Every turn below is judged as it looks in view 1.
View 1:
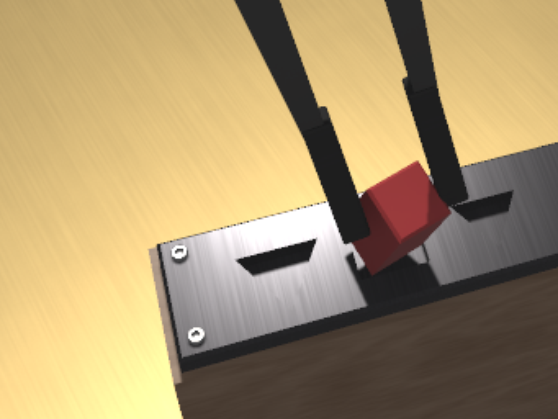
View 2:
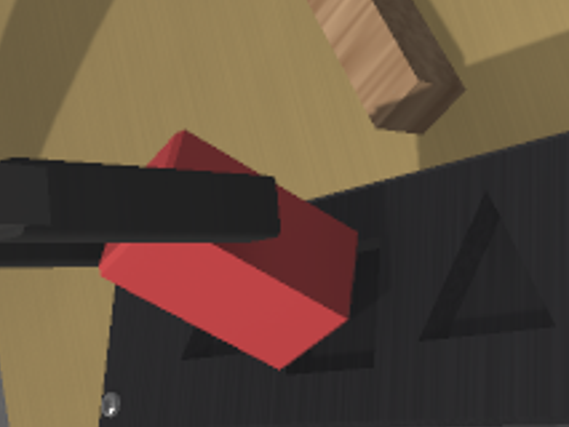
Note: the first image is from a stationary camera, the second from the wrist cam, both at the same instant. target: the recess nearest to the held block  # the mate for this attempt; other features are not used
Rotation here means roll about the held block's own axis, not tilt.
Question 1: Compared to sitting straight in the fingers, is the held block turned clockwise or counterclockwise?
Counterclockwise
